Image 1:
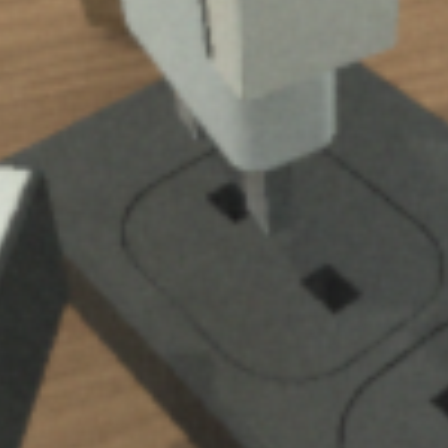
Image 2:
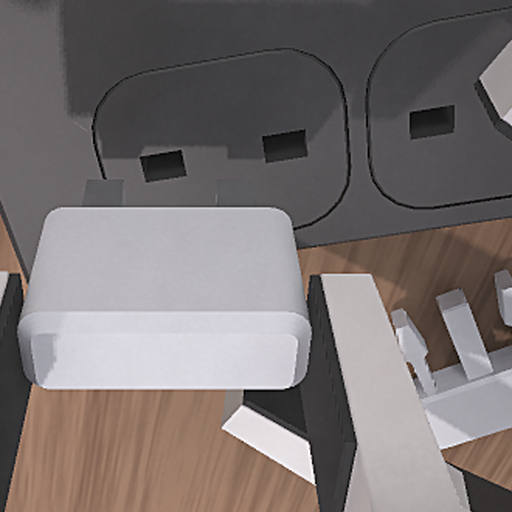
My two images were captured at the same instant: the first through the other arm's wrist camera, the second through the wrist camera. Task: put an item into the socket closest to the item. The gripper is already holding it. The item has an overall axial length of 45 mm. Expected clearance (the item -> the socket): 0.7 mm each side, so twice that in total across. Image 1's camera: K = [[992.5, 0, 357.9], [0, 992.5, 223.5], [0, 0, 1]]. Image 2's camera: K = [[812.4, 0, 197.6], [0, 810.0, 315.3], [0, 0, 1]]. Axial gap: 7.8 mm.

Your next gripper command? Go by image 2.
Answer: Roll the item 11° counterclockwise, as seen from its back end. Move the item 9.5 mm right and 1.7 mm closer to the camera. Then push it straight in.
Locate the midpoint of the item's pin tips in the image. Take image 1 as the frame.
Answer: (234, 169)
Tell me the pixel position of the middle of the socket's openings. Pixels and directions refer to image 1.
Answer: (280, 243)
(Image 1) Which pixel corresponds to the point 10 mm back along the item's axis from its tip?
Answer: (228, 116)
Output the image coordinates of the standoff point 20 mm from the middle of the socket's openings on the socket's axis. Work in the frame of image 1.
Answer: (273, 140)
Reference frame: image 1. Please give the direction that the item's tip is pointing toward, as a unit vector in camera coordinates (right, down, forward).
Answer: [-0.02, 0.68, 0.73]
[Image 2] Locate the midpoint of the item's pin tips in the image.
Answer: (170, 188)
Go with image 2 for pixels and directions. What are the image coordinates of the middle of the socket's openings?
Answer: (223, 156)
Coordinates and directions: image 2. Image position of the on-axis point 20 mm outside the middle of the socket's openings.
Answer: (228, 215)
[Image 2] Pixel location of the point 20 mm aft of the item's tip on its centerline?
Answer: (168, 253)
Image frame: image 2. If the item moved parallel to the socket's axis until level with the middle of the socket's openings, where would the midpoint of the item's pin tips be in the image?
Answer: (171, 166)
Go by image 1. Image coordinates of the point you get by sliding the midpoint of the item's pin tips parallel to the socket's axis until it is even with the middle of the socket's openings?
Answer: (238, 207)
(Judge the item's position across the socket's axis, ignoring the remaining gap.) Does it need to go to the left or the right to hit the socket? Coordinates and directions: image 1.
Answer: right
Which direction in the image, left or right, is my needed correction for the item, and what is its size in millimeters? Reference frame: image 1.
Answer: Right, 5.7 mm
